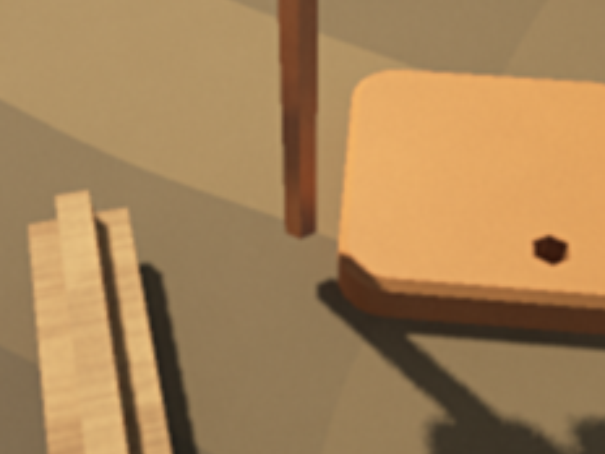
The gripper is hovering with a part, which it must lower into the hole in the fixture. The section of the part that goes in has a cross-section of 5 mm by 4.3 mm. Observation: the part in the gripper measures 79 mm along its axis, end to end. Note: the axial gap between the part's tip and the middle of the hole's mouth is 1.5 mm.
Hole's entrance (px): (551, 250)
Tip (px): (300, 226)
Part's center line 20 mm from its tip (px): (299, 123)
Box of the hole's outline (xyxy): [532, 235, 570, 265]
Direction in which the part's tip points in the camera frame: [0.01, 0.61, 0.80]
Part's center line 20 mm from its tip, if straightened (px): (301, 119)
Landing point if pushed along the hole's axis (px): (300, 233)
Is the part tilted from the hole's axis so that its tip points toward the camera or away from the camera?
Away
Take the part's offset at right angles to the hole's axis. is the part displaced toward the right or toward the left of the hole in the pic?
toward the left
